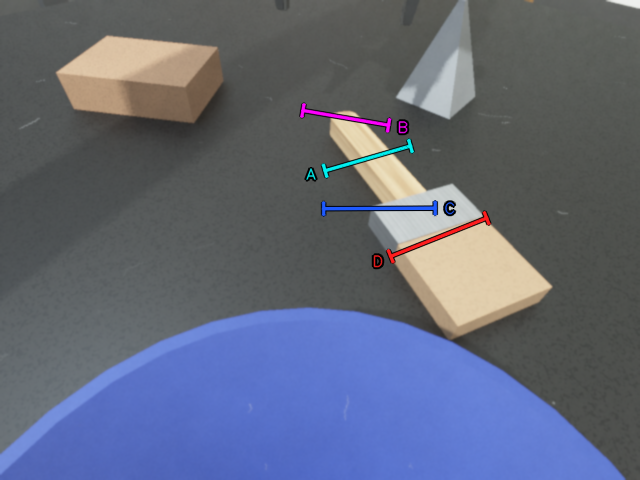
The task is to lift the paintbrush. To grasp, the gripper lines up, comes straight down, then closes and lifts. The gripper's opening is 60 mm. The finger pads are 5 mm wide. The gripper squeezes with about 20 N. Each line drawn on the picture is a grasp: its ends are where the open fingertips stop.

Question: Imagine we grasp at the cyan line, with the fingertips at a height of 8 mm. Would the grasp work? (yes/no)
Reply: yes
